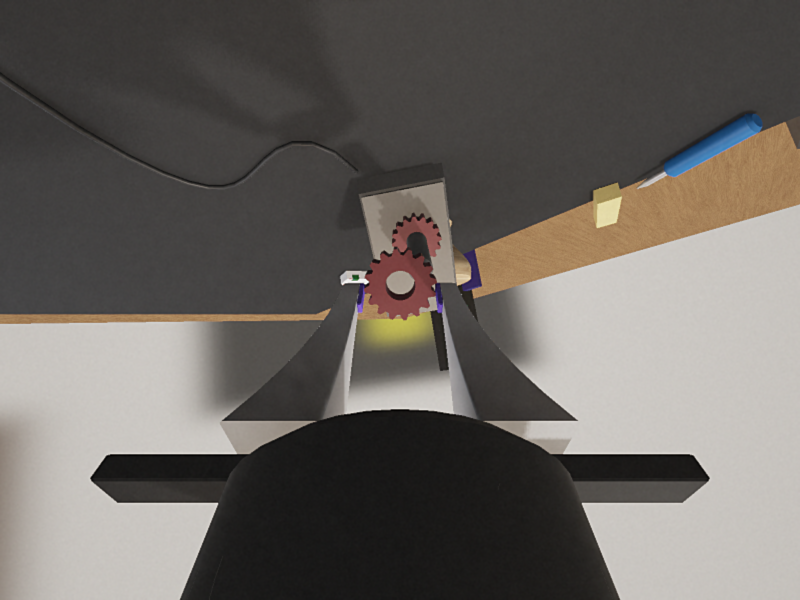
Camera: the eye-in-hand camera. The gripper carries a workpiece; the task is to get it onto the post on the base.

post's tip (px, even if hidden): (421, 271)
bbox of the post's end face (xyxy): [412, 263, 429, 279]
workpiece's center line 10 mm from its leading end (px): (400, 285)
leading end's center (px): (400, 280)

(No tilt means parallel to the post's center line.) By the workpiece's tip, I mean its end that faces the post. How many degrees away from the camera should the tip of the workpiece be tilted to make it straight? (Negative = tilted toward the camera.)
-12°
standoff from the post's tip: 11.8 mm
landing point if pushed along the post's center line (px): (400, 270)

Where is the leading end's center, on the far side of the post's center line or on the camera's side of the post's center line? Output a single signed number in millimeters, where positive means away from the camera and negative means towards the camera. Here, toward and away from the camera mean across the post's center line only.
-1.4
